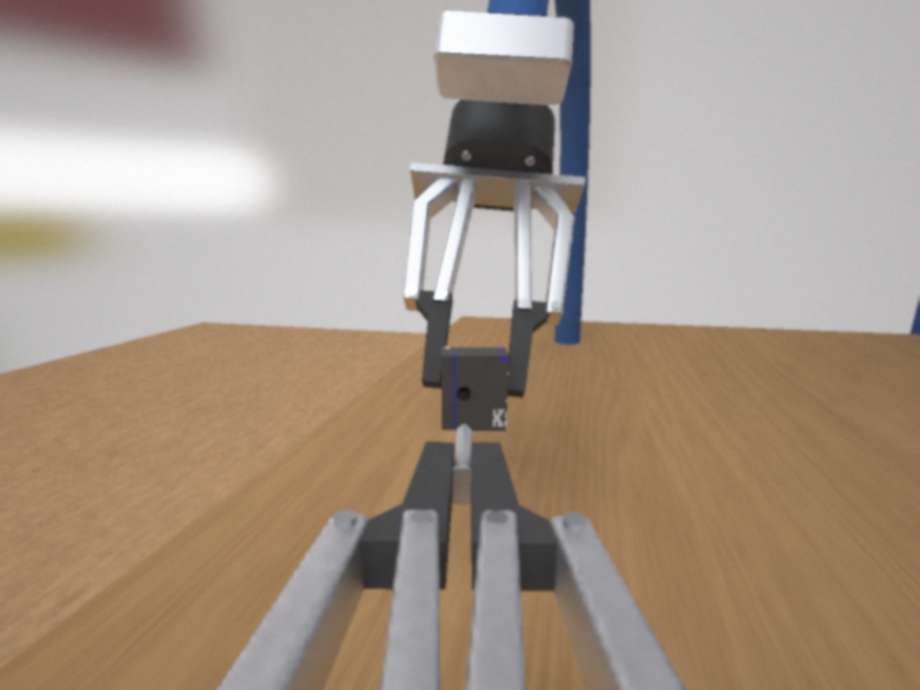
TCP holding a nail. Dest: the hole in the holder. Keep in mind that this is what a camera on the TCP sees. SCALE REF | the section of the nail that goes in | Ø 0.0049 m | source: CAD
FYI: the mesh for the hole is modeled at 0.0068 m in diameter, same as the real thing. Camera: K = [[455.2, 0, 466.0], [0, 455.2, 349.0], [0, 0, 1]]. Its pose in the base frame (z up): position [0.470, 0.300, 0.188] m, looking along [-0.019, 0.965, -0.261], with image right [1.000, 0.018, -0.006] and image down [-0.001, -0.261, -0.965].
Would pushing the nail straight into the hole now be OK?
Yes. It's lined up and straight, so guide it straight in.
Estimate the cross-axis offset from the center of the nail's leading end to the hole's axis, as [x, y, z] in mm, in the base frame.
[-0.7, 0.0, 0.0]
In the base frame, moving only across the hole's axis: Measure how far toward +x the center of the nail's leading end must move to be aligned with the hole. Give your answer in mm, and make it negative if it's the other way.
-1
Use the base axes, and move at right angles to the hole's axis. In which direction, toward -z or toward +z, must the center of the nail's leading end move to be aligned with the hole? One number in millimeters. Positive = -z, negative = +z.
0
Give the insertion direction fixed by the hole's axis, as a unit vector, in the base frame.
[-0.01, 1.00, -0.06]
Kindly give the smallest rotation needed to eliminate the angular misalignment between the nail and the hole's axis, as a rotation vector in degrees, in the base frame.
[0, 0, 0]
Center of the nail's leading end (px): (464, 424)
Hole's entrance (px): (463, 393)
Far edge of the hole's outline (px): (463, 401)
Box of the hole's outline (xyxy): [456, 386, 471, 401]
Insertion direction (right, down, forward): [0.01, -0.20, 0.98]
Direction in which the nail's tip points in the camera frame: [0.01, -0.20, 0.98]
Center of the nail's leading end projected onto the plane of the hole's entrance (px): (465, 393)
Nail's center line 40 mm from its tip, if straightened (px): (462, 477)
